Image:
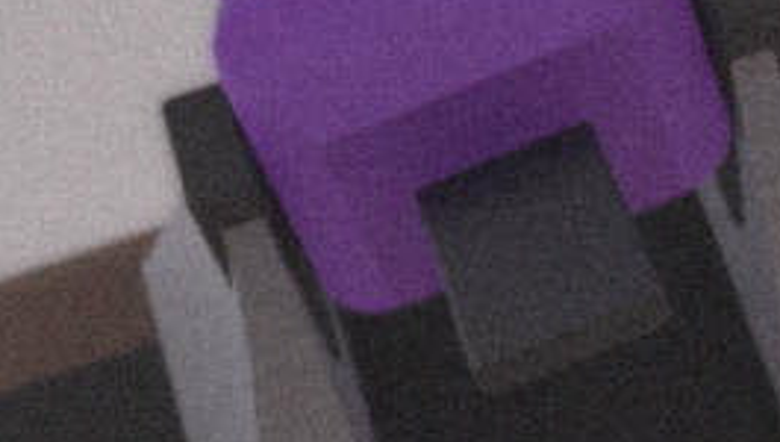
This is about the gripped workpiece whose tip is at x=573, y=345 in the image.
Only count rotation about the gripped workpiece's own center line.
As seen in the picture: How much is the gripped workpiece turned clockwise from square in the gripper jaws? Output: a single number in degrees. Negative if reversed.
-5
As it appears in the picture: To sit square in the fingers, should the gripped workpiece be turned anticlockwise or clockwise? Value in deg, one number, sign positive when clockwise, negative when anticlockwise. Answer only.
5
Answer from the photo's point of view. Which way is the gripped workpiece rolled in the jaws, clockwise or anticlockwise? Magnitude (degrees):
anticlockwise, 5°
